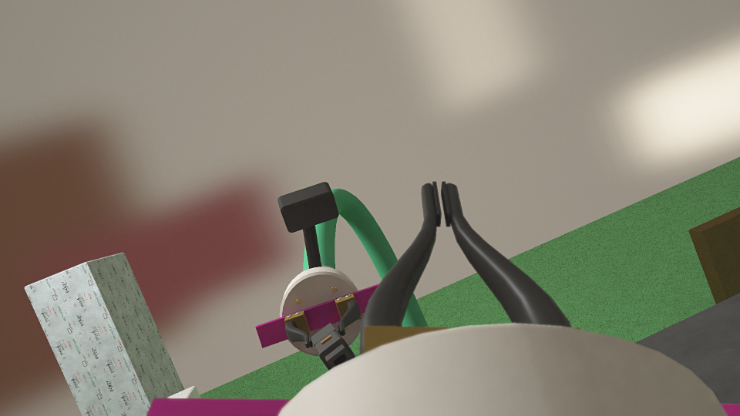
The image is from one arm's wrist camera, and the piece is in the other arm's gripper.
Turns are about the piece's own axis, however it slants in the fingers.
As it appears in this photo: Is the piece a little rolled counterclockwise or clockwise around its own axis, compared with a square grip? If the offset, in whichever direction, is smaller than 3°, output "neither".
Counterclockwise

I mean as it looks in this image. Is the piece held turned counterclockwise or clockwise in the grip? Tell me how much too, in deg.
Counterclockwise, 17°

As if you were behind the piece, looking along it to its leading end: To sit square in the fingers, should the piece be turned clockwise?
No

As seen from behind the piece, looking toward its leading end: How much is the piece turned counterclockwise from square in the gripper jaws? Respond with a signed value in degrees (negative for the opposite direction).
-17
